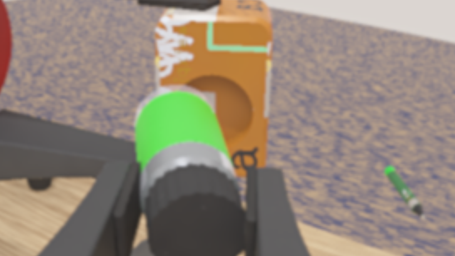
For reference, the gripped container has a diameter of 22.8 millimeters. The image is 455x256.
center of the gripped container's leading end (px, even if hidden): [174, 119]
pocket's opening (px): [211, 114]
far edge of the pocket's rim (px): [203, 150]
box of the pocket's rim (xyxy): [171, 75, 253, 151]
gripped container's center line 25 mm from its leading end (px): [183, 161]
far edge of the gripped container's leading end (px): [168, 148]
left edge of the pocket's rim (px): [171, 105]
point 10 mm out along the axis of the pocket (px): [210, 126]
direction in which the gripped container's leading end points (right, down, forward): [-0.22, -0.47, 0.85]
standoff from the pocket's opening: 23.0 mm
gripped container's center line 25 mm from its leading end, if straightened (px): [163, 156]
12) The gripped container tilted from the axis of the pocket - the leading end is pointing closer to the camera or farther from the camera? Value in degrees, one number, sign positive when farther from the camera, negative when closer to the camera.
-1
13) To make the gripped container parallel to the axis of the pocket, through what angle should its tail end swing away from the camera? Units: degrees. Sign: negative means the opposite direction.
-1
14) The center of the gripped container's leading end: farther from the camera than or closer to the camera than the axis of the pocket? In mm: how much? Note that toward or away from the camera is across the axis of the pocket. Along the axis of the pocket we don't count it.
5.1 mm closer
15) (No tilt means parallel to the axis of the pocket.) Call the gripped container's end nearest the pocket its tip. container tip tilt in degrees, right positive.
-11
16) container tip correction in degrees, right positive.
11
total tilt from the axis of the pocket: 11°
